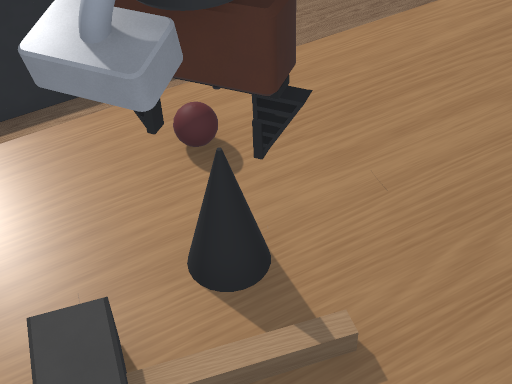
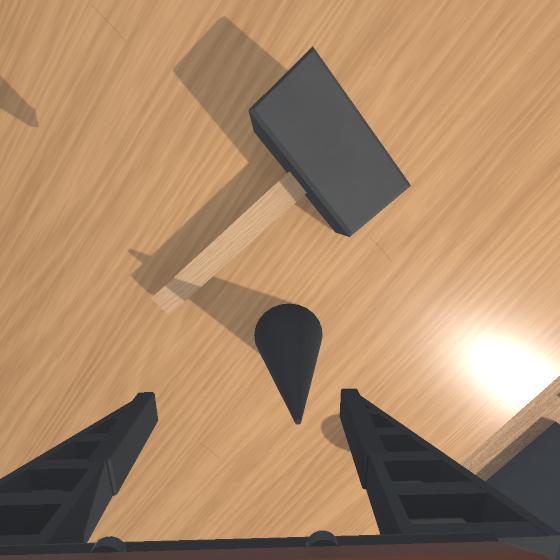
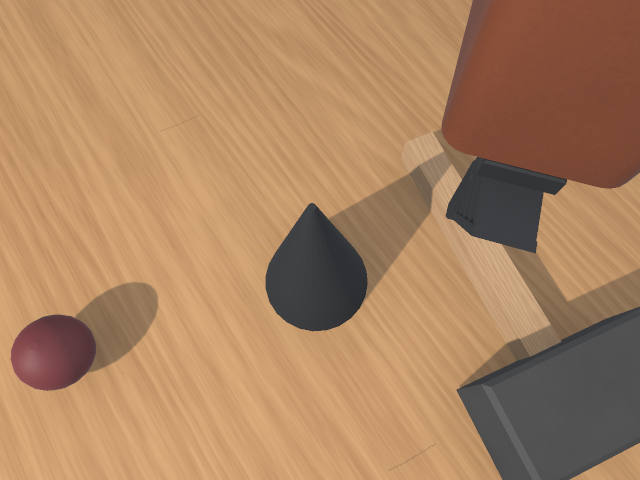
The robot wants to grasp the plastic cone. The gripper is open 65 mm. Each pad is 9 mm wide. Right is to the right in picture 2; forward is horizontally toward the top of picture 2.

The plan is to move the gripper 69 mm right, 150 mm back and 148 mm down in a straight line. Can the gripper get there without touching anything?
Yes
